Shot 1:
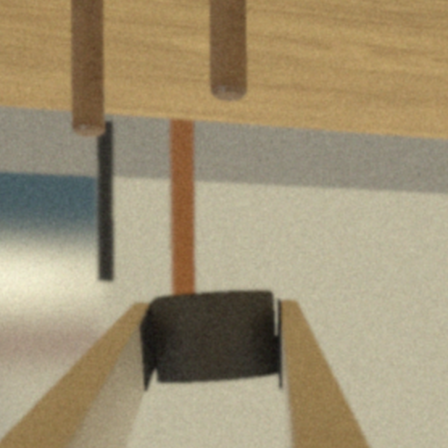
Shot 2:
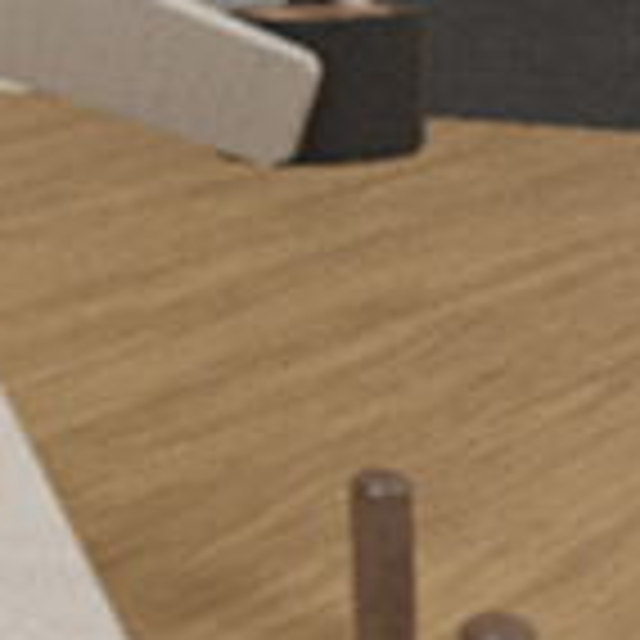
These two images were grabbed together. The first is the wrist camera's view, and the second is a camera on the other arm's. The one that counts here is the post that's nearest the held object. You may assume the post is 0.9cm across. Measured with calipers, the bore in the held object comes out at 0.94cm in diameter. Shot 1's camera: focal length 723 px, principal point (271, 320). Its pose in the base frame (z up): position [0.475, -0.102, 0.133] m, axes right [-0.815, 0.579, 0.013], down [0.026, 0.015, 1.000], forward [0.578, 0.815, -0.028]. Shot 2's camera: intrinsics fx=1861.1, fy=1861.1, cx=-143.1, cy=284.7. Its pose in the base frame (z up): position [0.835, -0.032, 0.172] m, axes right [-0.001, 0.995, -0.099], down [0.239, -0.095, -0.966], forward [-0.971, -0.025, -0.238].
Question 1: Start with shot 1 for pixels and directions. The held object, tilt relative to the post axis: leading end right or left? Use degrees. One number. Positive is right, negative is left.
-3
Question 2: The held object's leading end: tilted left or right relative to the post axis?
left
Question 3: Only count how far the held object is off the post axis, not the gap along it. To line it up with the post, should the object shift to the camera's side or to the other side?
the other side
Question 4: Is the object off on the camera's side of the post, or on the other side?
the camera's side
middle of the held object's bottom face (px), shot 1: (212, 294)
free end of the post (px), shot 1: (228, 96)
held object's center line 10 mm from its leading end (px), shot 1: (215, 337)
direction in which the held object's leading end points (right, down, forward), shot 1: [-0.07, -1.00, 0.01]
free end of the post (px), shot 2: (380, 476)
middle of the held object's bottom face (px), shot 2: (318, 151)
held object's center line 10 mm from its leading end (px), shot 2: (318, 78)
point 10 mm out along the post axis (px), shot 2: (378, 410)
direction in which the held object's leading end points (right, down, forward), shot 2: [0.05, 0.98, 0.21]
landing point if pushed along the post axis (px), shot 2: (331, 480)
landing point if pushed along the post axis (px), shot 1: (210, 88)
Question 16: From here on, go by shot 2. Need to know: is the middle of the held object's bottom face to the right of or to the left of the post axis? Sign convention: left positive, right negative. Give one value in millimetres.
6.7
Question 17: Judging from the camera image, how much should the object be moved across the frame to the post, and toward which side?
6.7 mm toward the right
